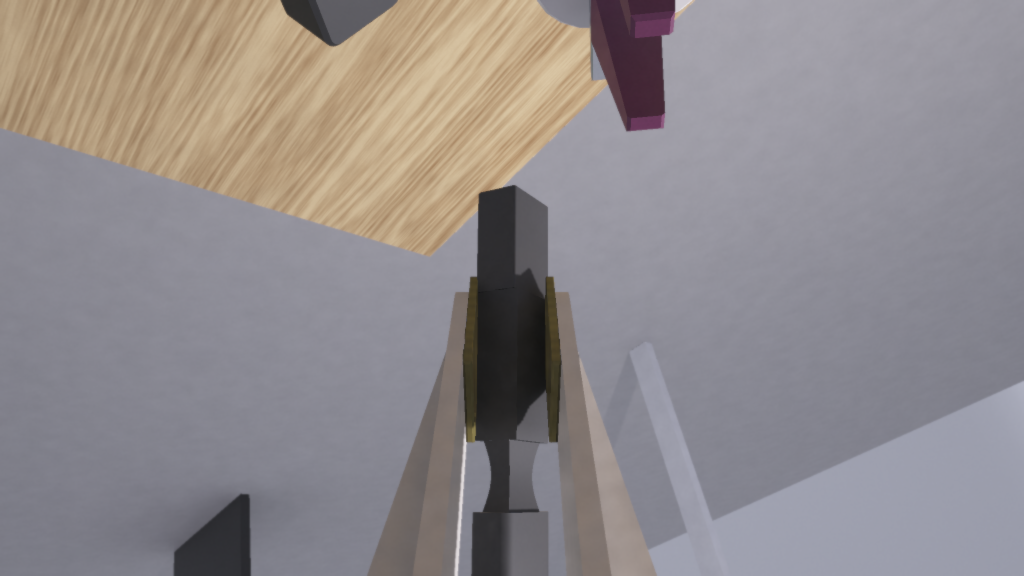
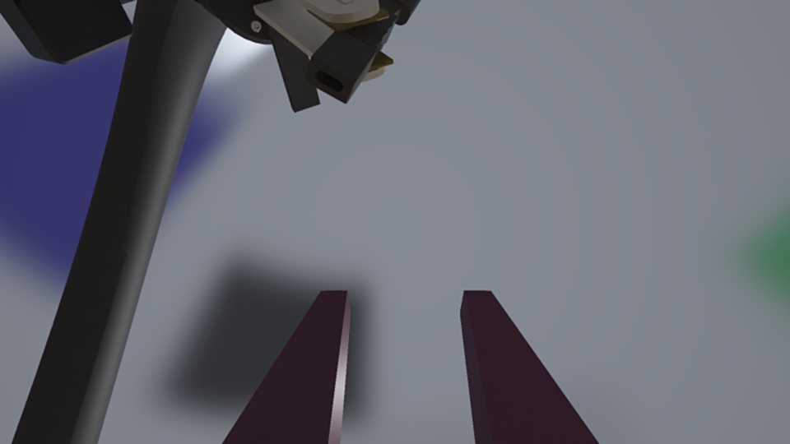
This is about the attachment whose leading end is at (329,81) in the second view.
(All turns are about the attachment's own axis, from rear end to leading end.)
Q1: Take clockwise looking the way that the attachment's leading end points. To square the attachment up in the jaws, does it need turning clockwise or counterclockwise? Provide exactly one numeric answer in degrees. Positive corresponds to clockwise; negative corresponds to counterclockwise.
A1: 31
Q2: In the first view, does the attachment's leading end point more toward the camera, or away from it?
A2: Away
